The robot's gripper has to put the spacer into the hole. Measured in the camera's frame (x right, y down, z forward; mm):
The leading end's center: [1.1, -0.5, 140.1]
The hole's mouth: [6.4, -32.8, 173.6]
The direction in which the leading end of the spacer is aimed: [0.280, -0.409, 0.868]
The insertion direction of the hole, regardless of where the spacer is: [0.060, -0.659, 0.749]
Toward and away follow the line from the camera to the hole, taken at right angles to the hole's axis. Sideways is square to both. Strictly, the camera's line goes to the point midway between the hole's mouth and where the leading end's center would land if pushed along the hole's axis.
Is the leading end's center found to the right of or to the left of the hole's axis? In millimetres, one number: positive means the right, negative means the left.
-2

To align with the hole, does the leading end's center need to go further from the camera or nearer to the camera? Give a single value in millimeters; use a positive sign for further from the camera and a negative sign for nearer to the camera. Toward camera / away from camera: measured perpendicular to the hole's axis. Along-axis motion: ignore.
-2

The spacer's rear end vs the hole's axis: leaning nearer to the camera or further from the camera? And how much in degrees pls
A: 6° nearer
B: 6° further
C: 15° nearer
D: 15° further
C

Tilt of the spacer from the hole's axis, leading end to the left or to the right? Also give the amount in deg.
Right, 14°
